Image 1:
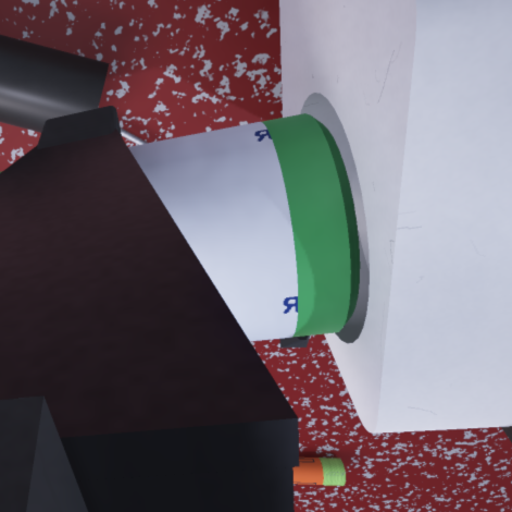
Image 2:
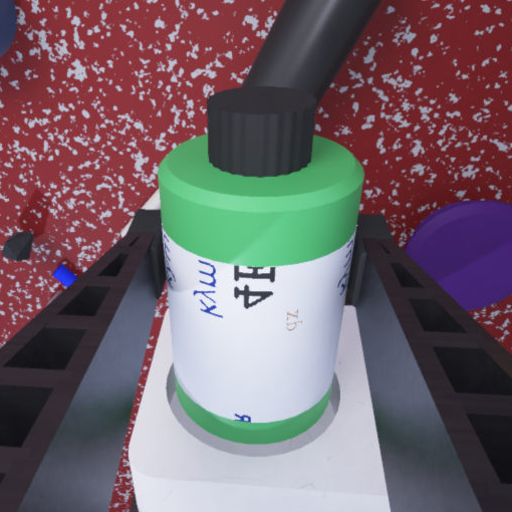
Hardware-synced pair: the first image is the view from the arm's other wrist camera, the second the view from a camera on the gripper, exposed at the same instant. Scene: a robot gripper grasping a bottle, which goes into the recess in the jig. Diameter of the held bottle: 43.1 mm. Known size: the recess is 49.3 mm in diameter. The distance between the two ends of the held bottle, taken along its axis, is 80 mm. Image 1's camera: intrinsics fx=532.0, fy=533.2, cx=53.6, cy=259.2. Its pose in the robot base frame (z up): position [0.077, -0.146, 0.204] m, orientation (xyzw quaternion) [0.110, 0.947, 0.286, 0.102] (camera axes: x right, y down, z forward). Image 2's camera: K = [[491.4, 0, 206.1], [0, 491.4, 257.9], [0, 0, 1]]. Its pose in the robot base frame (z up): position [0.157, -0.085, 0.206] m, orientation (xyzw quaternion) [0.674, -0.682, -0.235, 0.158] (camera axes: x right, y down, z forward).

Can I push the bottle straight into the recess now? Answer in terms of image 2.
Yes. It's lined up and straight, so guide it straight in.
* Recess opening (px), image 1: (325, 219)
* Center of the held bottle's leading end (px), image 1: (326, 222)
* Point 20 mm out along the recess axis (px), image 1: (221, 234)
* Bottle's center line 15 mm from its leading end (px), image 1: (246, 233)
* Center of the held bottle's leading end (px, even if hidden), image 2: (251, 384)
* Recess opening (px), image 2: (251, 381)
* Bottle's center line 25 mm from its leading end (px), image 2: (254, 315)
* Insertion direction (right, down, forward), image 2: [0.03, 0.85, 0.53]
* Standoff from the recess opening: 0.2 mm
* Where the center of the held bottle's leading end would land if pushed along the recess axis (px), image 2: (251, 384)
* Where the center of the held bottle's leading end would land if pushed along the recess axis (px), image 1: (327, 222)
